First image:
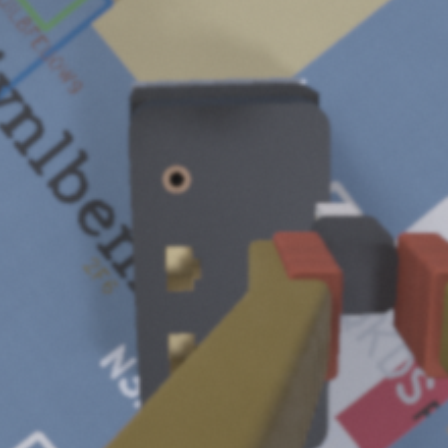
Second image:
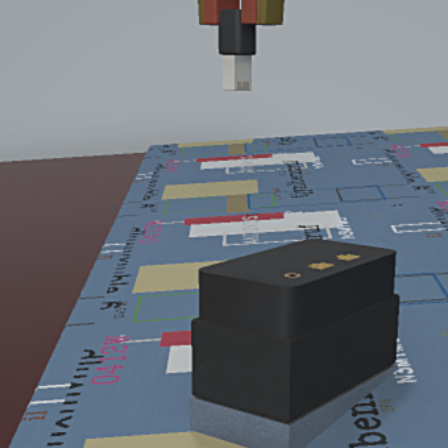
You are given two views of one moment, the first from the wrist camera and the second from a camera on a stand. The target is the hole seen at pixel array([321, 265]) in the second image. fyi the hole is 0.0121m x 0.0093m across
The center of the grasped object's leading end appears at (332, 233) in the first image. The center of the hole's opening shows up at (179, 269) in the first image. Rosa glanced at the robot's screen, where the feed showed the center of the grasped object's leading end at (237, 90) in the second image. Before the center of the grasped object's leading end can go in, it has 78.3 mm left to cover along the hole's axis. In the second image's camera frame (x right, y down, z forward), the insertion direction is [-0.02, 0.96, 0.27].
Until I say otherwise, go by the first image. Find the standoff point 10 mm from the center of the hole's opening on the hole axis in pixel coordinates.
(179, 279)

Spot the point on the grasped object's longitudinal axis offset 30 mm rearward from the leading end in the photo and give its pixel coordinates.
(360, 274)

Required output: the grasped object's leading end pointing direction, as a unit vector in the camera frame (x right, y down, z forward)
[0.00, -0.23, 0.97]

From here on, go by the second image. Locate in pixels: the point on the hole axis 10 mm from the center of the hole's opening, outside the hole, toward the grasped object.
(322, 244)

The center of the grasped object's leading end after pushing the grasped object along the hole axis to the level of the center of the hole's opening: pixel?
(236, 267)

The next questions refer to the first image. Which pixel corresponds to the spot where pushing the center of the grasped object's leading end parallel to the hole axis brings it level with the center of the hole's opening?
(287, 168)

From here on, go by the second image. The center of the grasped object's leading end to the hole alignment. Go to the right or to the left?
Right

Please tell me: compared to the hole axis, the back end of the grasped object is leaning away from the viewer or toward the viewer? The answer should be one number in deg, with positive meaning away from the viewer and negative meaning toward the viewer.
0

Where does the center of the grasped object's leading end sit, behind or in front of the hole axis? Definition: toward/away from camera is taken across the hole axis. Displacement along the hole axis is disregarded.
In front

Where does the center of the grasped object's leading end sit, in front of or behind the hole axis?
In front
